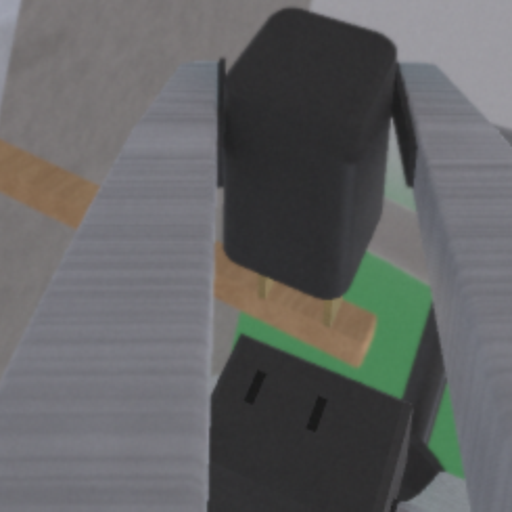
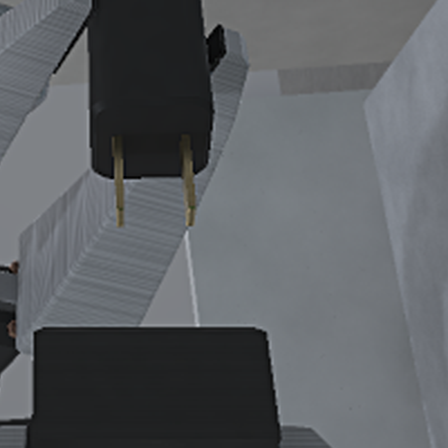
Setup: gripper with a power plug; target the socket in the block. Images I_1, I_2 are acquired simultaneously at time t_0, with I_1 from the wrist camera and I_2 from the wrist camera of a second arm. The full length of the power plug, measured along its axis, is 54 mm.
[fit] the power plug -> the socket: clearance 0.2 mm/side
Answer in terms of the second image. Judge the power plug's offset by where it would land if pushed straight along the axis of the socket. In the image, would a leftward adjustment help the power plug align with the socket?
No

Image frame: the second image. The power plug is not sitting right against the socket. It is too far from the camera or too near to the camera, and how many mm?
Too near to the camera, by 2 mm.

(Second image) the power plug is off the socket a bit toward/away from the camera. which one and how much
toward, 2 mm

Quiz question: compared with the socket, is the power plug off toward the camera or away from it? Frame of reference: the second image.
Toward it
